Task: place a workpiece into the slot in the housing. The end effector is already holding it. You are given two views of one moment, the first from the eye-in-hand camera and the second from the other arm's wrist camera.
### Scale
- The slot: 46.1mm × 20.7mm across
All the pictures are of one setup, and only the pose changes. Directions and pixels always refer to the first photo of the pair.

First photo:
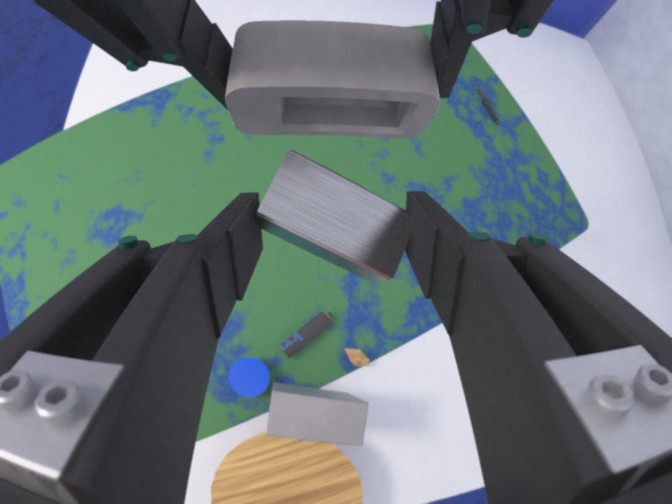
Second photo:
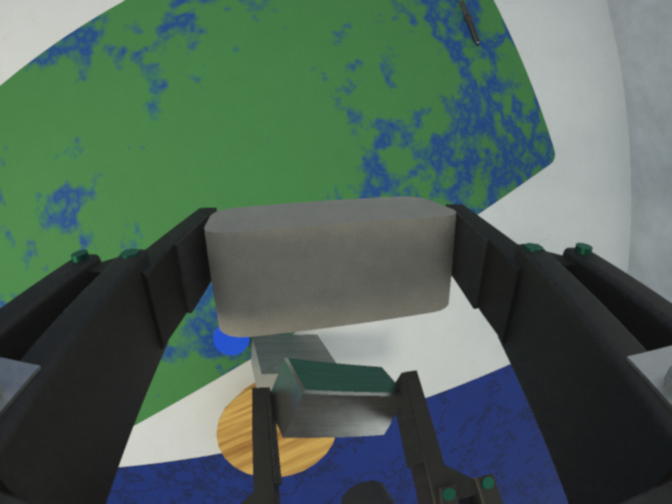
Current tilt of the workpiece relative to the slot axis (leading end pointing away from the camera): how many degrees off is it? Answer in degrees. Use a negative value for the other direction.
4

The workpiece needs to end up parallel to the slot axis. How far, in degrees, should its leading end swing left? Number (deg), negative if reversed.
24

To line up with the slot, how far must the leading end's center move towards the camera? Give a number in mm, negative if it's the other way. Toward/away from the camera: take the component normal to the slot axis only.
-4
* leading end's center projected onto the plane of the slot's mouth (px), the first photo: (345, 110)
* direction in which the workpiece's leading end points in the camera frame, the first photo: [0.40, -0.90, 0.19]

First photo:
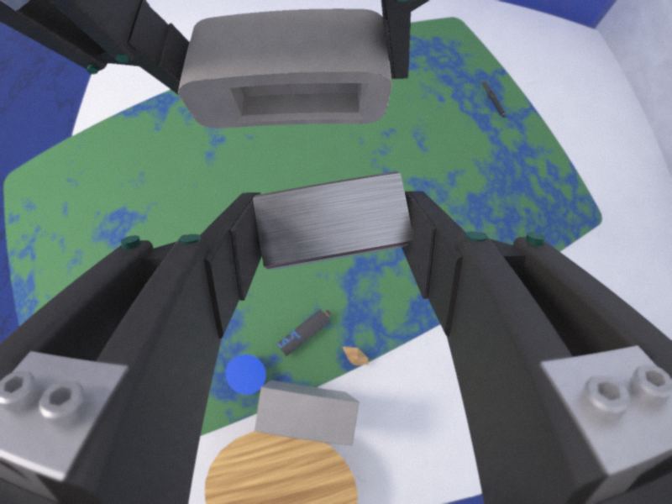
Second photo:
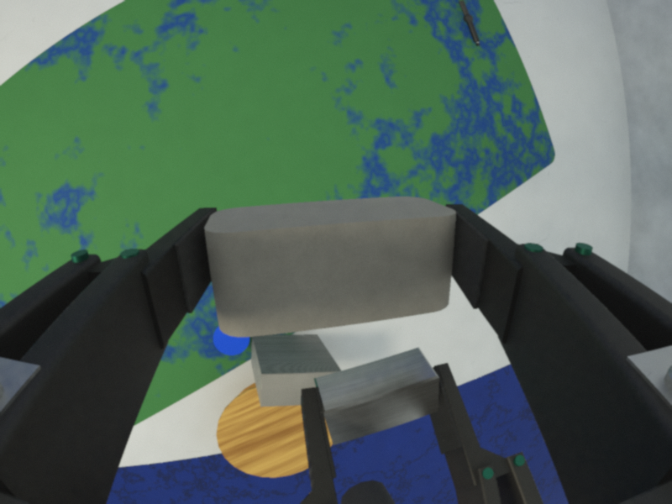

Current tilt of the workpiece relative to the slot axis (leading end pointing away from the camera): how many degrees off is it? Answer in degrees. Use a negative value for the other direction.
-6

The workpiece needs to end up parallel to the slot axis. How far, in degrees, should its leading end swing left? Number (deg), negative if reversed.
-10

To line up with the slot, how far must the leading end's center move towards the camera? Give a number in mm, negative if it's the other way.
-3
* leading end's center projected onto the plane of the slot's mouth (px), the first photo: (326, 99)
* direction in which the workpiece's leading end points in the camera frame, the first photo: [-0.17, -0.98, 0.05]

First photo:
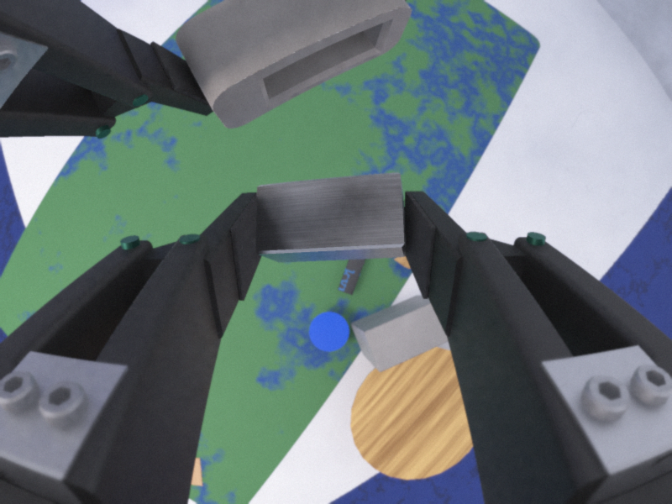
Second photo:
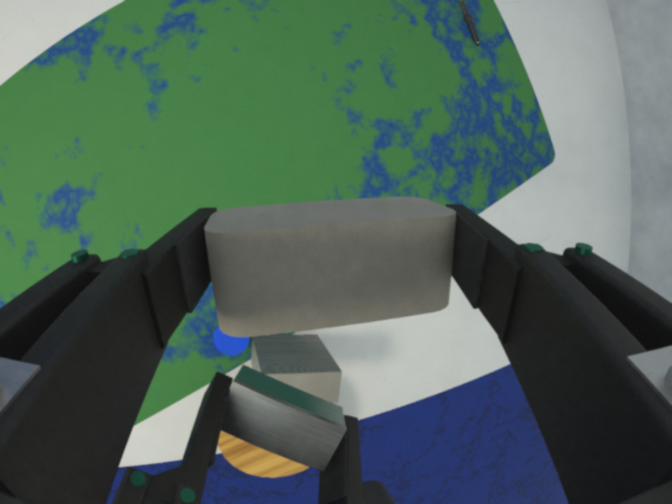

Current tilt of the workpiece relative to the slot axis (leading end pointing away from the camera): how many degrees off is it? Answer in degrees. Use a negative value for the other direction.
19

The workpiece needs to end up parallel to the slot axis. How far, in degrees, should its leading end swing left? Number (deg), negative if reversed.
27

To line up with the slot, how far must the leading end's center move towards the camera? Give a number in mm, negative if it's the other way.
-3
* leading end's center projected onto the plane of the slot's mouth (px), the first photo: (274, 91)
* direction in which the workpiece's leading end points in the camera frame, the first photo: [-0.01, -0.98, 0.17]

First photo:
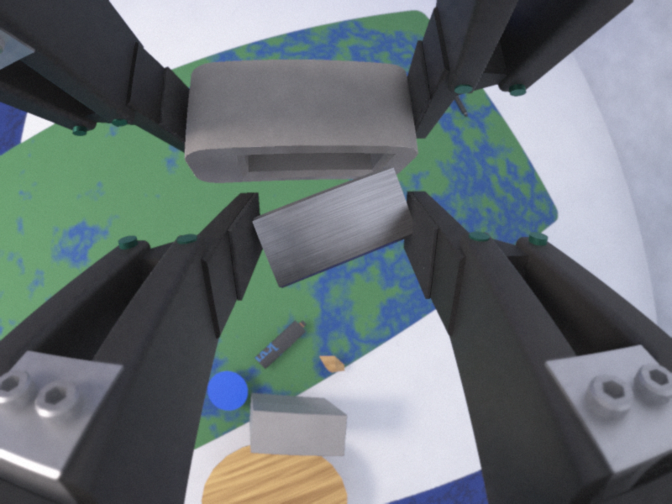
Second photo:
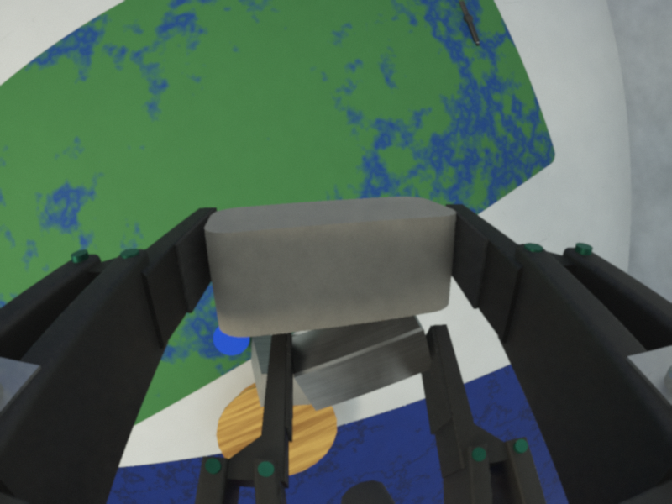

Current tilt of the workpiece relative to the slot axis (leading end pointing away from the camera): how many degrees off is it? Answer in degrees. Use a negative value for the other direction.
-12

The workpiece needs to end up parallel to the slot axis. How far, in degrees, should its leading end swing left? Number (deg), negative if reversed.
-18

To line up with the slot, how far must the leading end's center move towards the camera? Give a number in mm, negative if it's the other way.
-5
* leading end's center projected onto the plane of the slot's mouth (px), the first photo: (318, 160)
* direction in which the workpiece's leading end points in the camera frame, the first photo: [-0.36, -0.93, -0.13]

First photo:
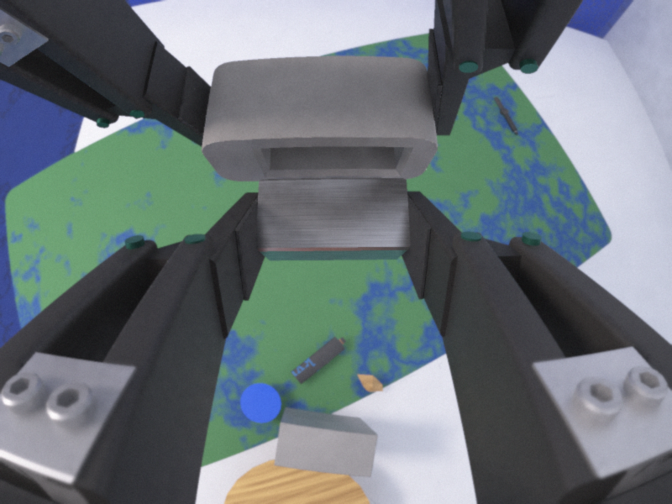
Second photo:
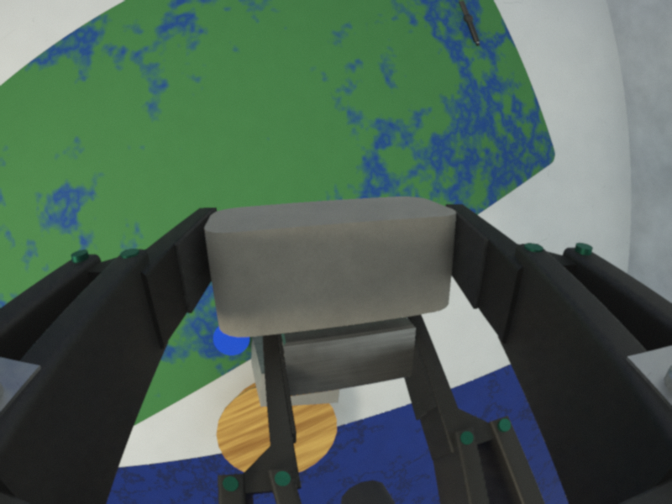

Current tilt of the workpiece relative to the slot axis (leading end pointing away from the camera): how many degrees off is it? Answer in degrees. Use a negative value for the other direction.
0

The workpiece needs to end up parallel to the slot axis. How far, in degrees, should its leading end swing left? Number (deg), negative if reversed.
0

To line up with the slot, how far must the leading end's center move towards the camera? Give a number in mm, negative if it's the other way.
0
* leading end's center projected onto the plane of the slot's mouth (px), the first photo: (332, 162)
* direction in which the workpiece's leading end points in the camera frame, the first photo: [-0.01, -0.98, 0.17]
